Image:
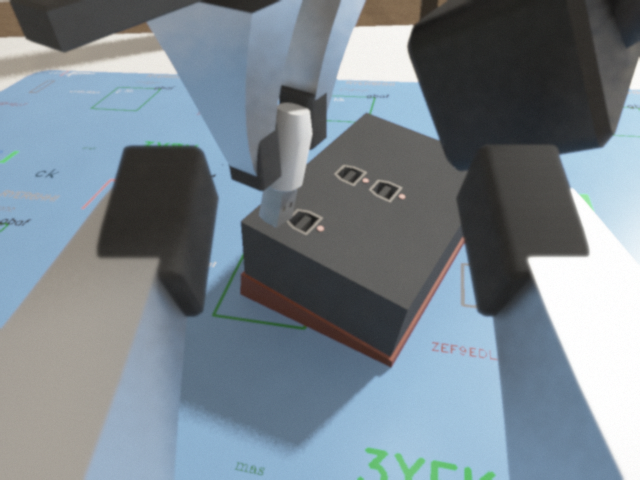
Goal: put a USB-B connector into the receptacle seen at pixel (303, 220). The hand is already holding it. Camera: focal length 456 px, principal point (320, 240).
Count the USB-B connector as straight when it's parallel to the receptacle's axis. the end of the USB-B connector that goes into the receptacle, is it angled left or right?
left
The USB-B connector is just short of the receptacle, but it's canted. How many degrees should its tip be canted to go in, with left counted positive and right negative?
-7.8°
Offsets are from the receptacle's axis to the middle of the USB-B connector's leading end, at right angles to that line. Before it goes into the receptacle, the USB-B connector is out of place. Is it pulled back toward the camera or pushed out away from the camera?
Pulled back
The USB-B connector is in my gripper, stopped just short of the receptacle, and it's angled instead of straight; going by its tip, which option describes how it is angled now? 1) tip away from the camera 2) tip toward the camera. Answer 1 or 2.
2
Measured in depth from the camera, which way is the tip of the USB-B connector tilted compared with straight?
Toward the camera
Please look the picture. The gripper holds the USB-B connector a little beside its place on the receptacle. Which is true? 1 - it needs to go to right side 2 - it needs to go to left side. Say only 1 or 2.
1
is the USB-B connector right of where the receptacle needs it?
no
